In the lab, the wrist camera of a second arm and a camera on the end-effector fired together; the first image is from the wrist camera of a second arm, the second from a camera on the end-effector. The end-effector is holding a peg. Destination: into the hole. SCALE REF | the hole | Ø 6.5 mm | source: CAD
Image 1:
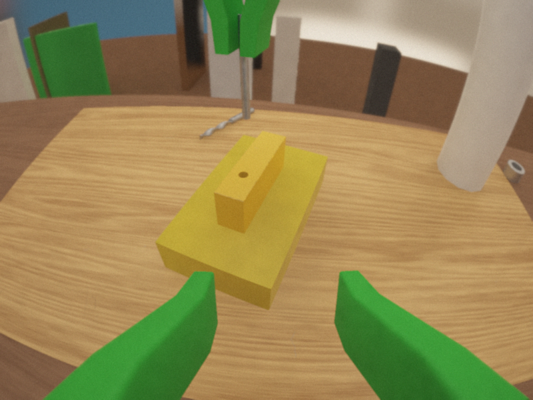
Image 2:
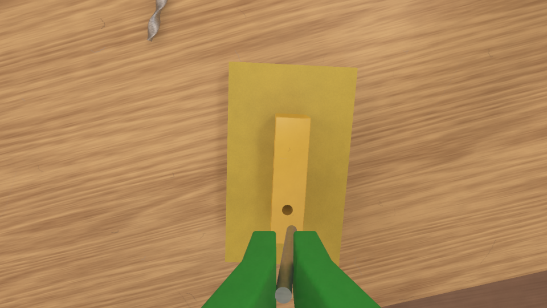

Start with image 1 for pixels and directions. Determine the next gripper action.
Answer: Swing the peg's rear end 2° to the right and 9° nearer to the camera, pivoting on its leading end. Shift the peg 2 mm to the left and 5 mm nearer to the camera. Then guide it straight in.
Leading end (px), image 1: (246, 118)
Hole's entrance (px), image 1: (243, 174)
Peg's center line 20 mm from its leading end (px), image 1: (244, 84)
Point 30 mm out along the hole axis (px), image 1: (242, 135)
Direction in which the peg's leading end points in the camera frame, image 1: [0.02, 0.81, 0.59]
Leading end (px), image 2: (291, 230)
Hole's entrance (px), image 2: (287, 210)
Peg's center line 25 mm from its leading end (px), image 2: (289, 250)
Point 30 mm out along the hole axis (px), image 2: (290, 232)
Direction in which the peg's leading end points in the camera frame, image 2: [0.10, -0.07, 0.99]
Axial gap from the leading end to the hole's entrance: 39 mm
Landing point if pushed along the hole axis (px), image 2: (287, 201)
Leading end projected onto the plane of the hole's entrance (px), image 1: (246, 170)
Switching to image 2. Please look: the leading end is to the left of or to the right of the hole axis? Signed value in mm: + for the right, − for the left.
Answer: 1
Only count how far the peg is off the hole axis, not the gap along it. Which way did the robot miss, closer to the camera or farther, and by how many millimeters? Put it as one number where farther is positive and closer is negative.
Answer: -5 mm
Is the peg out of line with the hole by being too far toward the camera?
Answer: Yes
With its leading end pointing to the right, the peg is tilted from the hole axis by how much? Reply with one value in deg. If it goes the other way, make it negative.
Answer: 5
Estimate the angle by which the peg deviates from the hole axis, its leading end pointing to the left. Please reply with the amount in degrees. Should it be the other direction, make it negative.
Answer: -5
